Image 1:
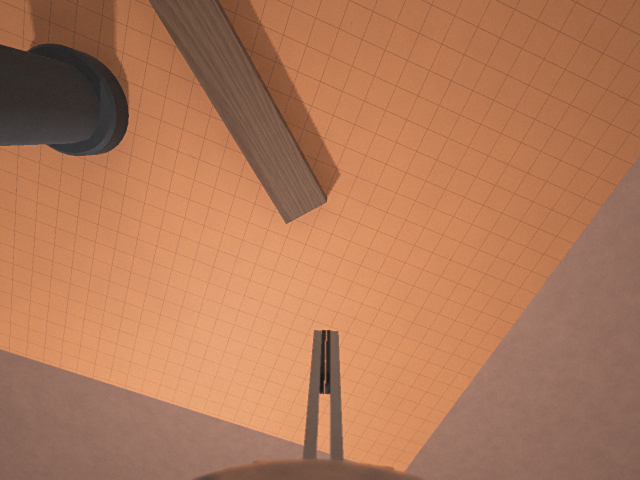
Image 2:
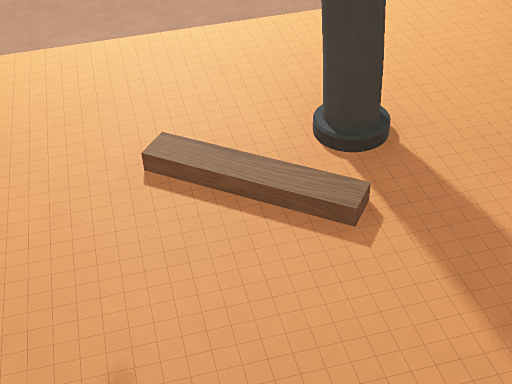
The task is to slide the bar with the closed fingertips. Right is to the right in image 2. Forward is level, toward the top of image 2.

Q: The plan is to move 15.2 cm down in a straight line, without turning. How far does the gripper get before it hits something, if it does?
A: All the way
